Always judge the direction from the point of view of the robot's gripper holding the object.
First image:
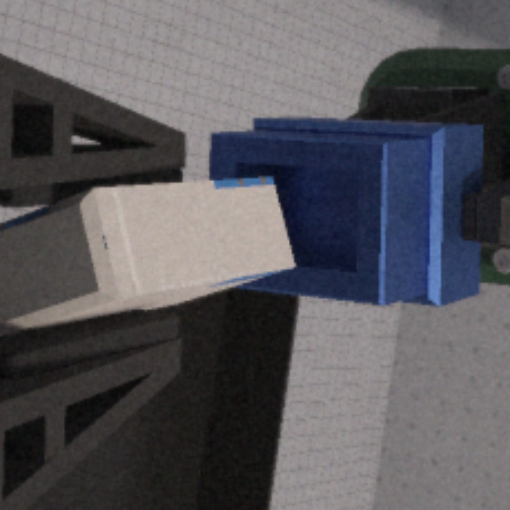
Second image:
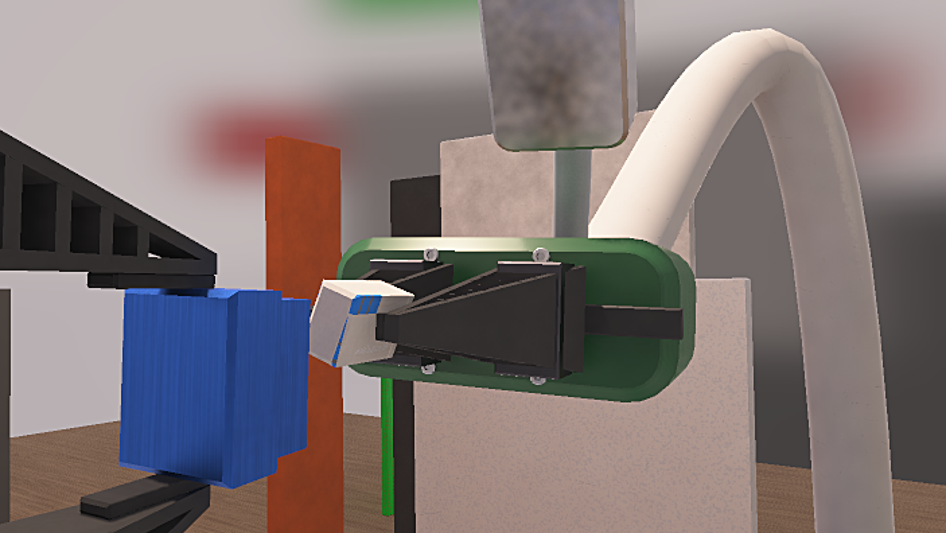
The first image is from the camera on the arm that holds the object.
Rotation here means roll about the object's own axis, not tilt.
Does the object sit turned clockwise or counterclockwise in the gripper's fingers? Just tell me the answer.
counterclockwise
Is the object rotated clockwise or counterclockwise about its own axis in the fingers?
counterclockwise
